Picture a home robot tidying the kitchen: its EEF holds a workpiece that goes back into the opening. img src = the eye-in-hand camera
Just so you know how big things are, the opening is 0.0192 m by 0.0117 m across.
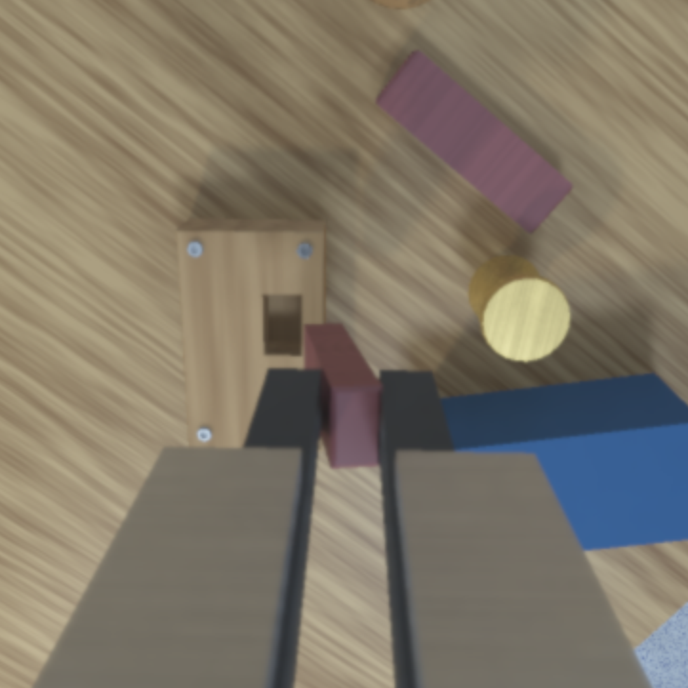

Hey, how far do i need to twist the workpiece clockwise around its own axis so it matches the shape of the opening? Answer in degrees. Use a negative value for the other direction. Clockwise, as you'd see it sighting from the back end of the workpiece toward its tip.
0

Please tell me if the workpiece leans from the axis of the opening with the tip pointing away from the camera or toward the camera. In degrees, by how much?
away, 6 deg

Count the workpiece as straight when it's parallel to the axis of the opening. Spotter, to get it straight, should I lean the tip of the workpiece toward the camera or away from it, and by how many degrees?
Toward the camera, 6°

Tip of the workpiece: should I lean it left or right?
Right.

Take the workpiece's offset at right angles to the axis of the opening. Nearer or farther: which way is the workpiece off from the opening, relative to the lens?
Farther

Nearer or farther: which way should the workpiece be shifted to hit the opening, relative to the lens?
Nearer

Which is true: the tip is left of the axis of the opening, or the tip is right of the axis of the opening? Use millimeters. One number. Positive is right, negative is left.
+13.1
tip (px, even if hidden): (322, 353)
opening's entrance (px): (282, 325)
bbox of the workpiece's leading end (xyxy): [306, 325, 337, 381]
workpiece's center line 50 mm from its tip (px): (349, 412)
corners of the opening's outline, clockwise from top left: (262, 294), (302, 294), (302, 356), (263, 355)
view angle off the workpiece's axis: 17 deg
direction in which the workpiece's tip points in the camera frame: [-0.15, -0.25, 0.96]
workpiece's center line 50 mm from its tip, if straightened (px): (313, 427)
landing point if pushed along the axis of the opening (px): (323, 342)
